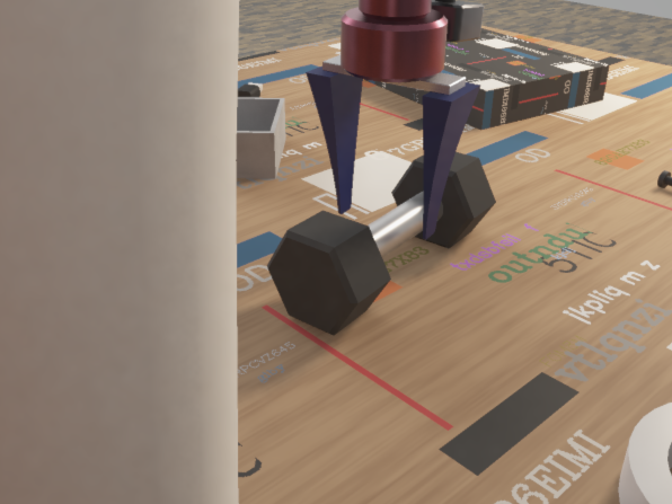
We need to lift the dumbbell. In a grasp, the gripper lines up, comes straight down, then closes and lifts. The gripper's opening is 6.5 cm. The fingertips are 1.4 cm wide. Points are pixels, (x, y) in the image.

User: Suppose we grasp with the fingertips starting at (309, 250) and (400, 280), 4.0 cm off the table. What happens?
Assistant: A finger hits the dumbbell on the way in.
